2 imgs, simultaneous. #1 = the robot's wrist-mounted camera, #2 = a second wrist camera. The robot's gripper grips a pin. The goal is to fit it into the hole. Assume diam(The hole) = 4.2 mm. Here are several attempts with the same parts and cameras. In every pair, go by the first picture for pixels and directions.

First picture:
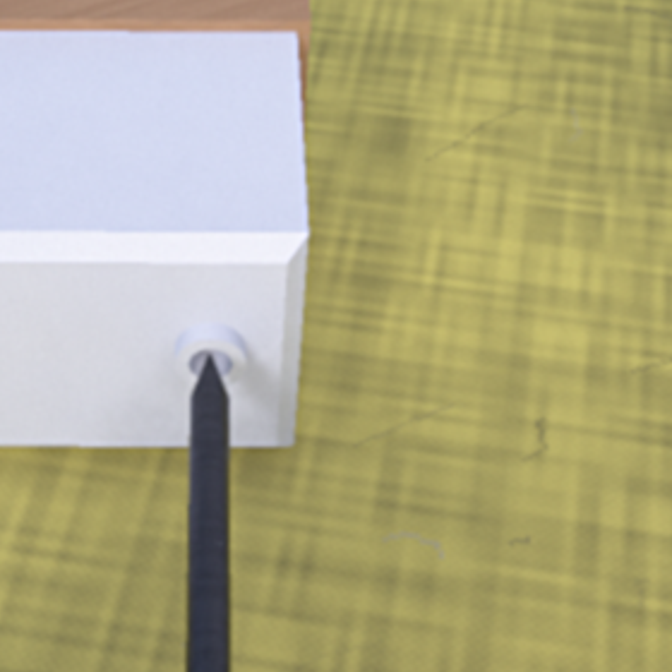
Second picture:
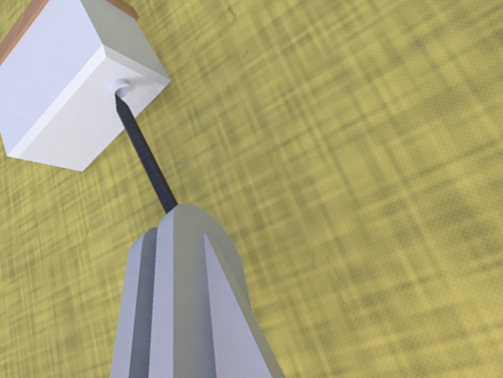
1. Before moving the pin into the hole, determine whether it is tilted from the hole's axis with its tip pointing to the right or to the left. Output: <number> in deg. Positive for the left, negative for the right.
0
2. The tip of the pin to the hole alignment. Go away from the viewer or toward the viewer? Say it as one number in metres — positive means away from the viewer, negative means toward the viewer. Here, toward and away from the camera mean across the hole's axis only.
+0.0033
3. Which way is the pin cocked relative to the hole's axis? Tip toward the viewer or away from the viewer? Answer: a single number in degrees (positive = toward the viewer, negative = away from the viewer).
0
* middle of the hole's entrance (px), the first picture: (210, 364)
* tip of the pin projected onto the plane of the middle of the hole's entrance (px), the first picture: (210, 339)
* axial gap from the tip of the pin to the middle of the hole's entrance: 0.0021 m

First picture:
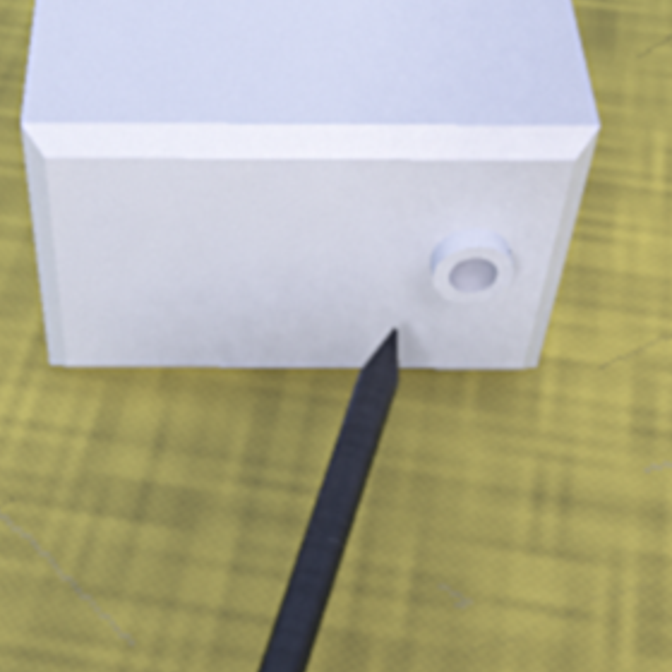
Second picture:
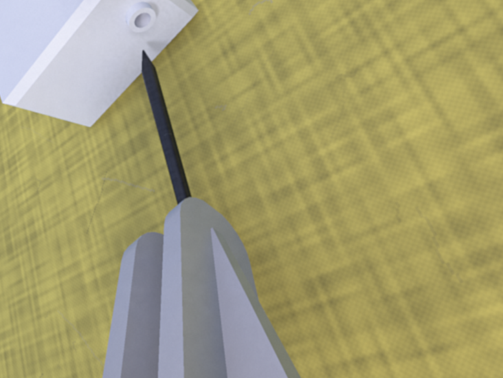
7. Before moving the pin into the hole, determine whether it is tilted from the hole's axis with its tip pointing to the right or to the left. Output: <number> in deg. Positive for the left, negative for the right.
-19
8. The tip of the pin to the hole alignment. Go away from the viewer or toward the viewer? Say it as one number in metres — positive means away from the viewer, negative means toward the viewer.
-0.0045
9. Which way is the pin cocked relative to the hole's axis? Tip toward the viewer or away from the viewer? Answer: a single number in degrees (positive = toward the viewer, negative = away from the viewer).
+2
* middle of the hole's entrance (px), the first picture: (473, 275)
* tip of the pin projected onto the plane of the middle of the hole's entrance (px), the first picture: (394, 322)
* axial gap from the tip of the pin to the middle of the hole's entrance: 0.0008 m
